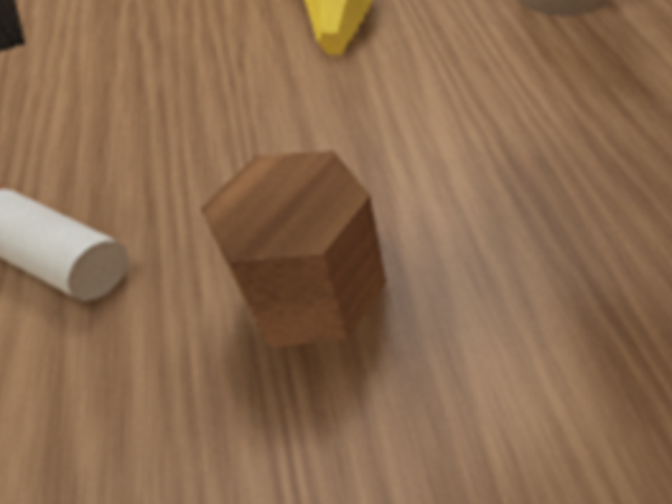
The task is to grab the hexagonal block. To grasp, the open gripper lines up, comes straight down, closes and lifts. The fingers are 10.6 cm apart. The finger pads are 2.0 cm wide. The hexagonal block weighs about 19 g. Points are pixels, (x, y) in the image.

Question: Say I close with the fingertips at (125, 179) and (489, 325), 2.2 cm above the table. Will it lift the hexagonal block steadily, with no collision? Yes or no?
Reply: Yes
